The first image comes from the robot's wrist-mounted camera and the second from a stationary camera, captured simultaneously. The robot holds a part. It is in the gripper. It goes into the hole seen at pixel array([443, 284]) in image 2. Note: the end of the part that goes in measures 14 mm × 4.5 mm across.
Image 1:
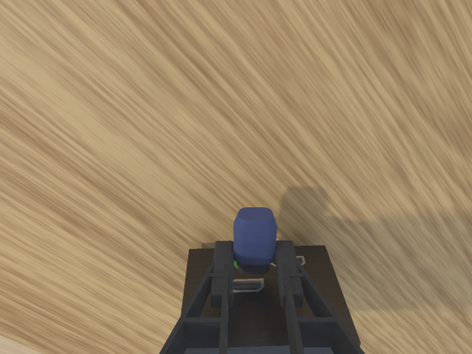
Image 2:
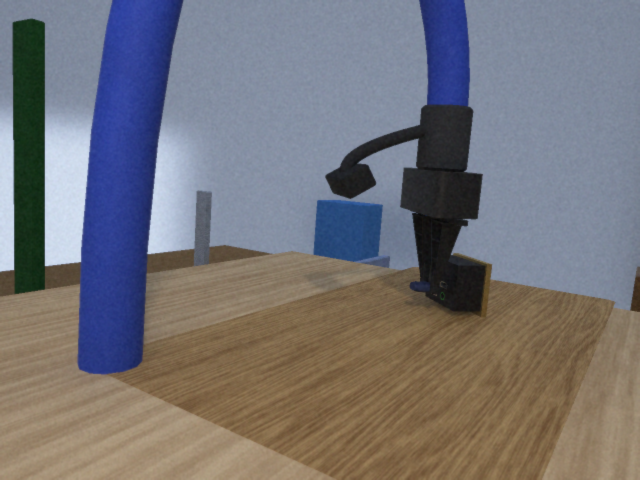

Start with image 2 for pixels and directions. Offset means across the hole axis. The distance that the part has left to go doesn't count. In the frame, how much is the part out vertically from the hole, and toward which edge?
3.1 mm, toward the bottom edge

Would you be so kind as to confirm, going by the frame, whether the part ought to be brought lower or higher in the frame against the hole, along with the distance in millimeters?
Higher, 3.1 mm

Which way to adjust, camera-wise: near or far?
Near.

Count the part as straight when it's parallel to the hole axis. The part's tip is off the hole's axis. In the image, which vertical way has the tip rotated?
Down
